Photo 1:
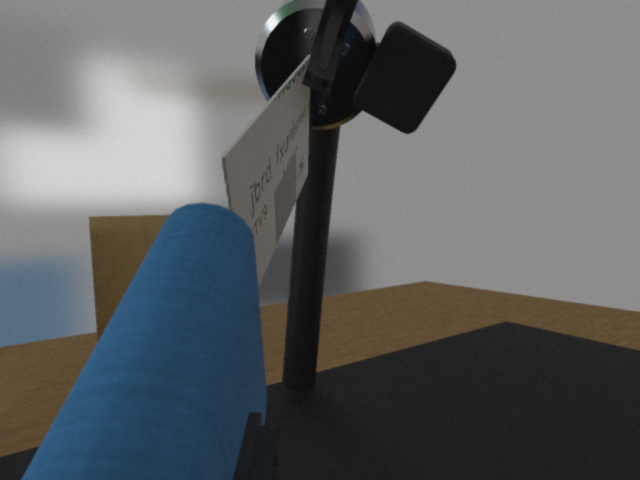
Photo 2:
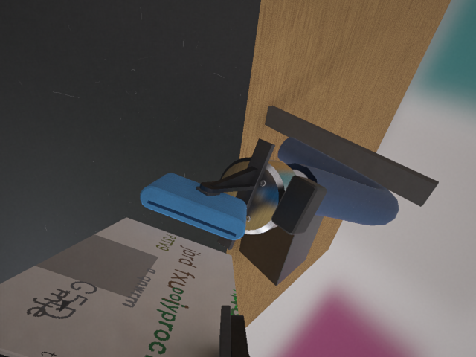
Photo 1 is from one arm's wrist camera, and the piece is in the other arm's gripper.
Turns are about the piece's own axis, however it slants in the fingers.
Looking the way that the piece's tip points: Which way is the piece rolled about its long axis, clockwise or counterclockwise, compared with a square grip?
Clockwise
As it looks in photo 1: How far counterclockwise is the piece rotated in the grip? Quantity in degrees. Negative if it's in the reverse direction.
18
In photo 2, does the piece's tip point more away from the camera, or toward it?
Away
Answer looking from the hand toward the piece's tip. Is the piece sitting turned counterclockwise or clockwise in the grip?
Clockwise
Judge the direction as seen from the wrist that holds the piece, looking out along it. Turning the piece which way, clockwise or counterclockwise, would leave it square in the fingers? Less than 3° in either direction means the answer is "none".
Counterclockwise
